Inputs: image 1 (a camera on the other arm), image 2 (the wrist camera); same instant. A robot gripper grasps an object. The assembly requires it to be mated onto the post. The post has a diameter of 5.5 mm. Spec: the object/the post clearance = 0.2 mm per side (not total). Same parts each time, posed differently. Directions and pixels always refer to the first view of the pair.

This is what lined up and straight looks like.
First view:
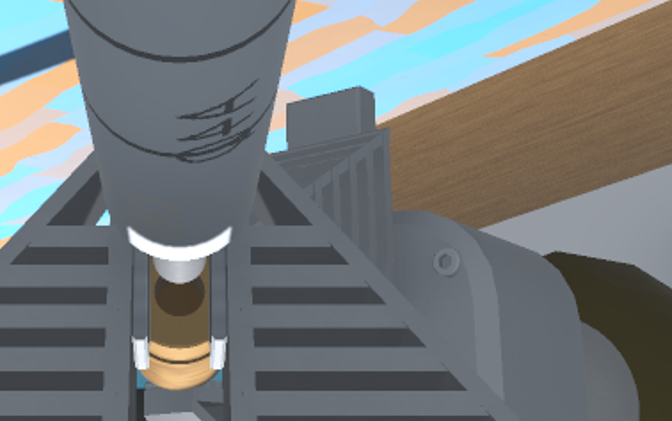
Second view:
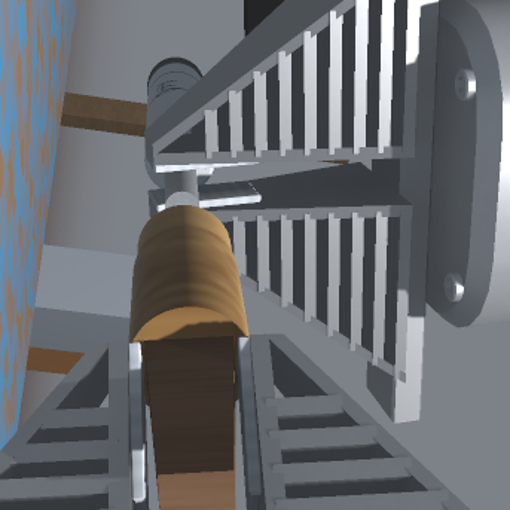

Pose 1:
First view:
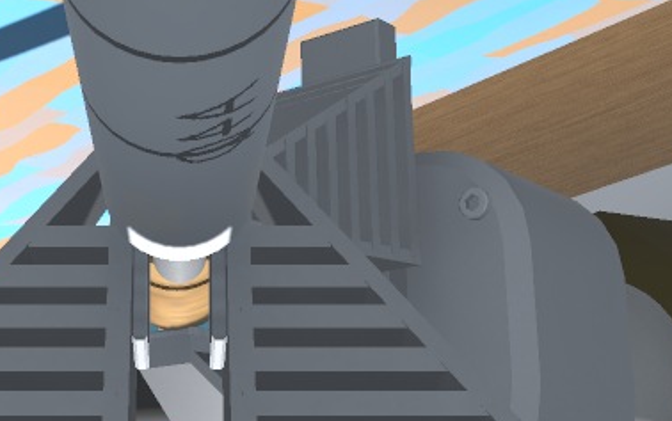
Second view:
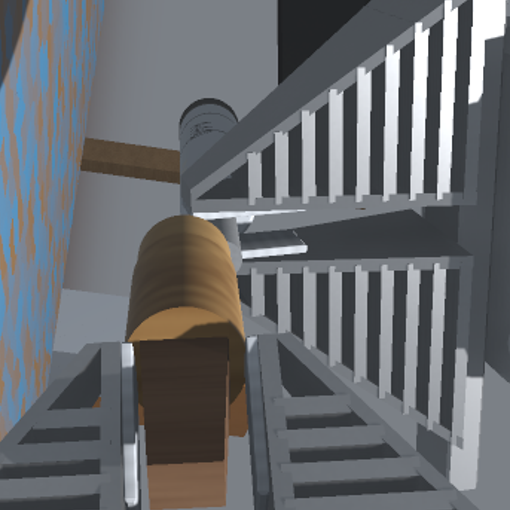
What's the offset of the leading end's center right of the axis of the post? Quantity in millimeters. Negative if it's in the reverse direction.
-0.3
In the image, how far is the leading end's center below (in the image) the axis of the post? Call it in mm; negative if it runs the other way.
-5.6

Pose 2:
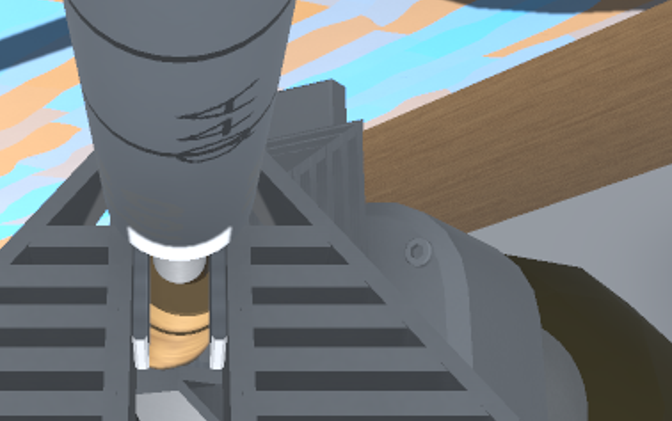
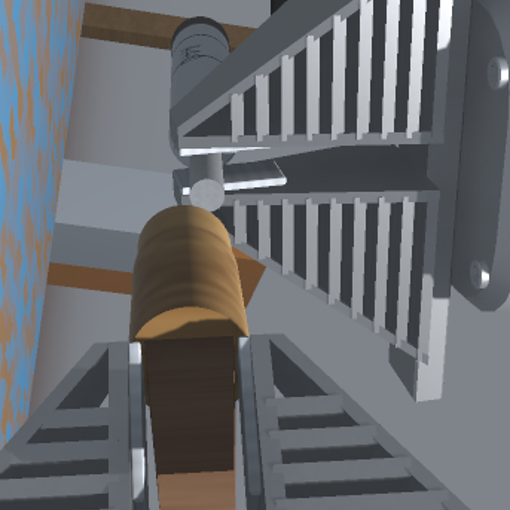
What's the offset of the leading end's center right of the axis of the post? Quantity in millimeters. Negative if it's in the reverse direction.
+0.8
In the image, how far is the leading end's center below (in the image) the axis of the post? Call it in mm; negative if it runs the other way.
-3.7

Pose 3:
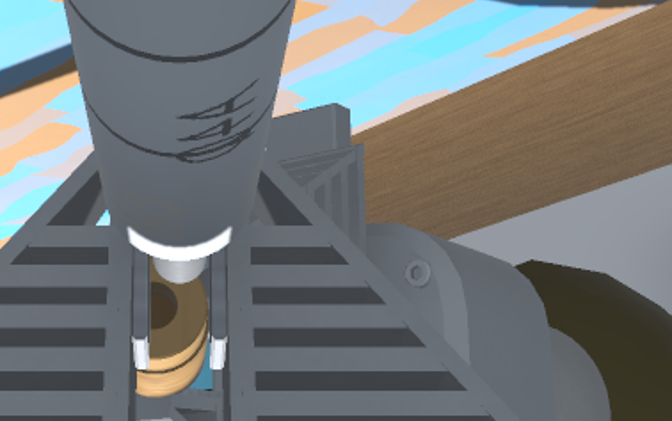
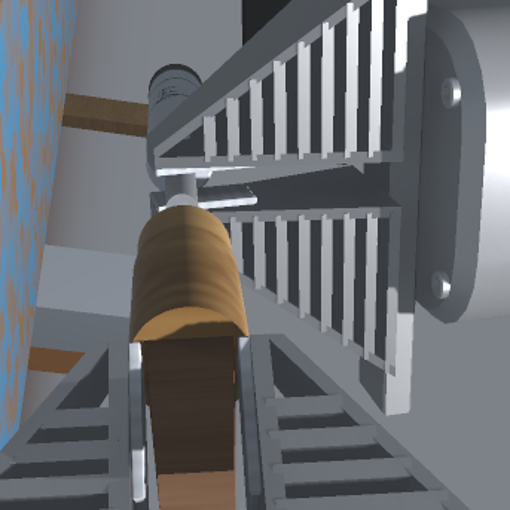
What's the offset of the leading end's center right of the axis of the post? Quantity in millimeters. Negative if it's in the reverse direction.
-3.2
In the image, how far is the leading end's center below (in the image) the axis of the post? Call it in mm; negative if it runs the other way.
0.0

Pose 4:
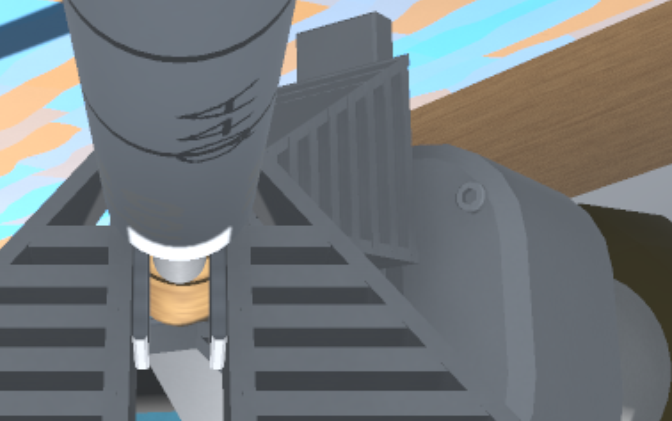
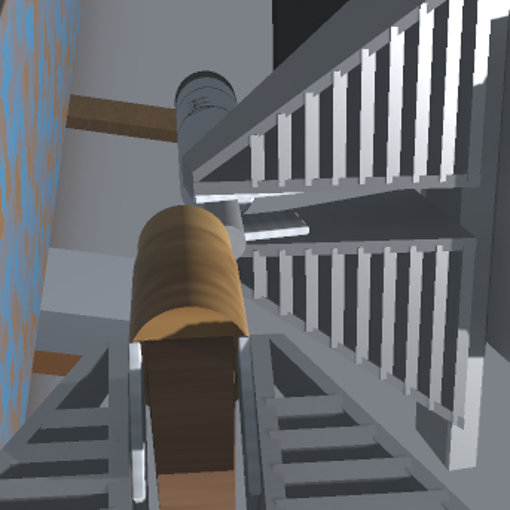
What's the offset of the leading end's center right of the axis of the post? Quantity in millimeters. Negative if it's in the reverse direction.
+0.4
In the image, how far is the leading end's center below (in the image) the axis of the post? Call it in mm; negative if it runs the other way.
-6.2
